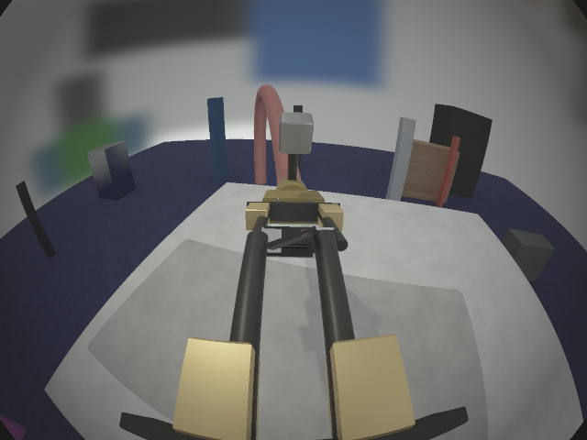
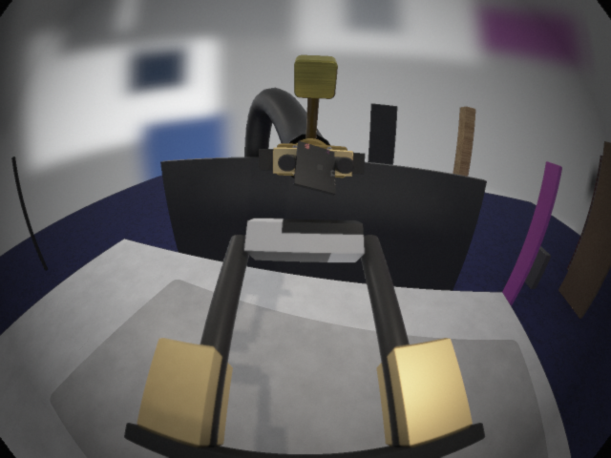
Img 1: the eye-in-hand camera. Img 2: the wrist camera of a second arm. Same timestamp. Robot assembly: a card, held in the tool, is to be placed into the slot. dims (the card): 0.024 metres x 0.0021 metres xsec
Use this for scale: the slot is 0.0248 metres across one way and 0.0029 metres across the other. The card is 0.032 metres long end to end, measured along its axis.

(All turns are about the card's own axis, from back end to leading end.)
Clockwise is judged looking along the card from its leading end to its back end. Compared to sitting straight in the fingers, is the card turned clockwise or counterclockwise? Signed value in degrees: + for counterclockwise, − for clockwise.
-19

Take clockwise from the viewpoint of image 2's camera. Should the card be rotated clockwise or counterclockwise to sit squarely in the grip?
Counterclockwise

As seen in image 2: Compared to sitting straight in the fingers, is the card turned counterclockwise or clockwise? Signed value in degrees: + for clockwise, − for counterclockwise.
19

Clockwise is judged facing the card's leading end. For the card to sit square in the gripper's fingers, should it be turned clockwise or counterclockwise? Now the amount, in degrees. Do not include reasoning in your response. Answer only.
Counterclockwise, 19°
